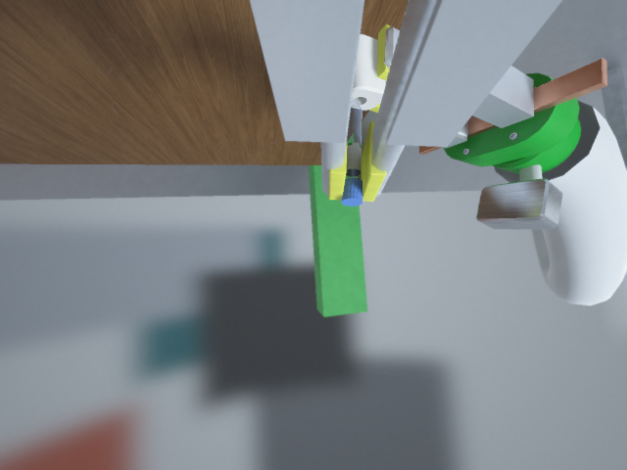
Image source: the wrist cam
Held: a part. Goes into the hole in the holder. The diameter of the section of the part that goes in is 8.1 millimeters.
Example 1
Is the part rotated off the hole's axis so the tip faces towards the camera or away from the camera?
Away
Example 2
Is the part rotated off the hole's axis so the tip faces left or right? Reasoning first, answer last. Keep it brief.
Tip at [354, 99]
50 mm back along its center line: [352, 183]
If it were straight, that would be at [359, 191]
The difference has a component of 6.4 px left
At about 1.97 px/mm, that's 6.4 / 1.97 = 3.2 mm
Its rear end leans asin(3.2 / 50) = 4° that way, so its tip points right
Final answer: Right
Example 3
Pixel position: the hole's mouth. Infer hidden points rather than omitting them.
[358, 101]
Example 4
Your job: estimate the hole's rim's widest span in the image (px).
17
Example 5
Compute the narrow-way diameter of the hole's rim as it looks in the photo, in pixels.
8
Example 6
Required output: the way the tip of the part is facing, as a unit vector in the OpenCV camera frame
[0.06, -0.96, 0.27]
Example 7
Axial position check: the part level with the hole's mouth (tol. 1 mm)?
Yes
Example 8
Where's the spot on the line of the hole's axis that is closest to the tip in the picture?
[358, 102]
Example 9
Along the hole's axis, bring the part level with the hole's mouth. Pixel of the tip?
[354, 99]
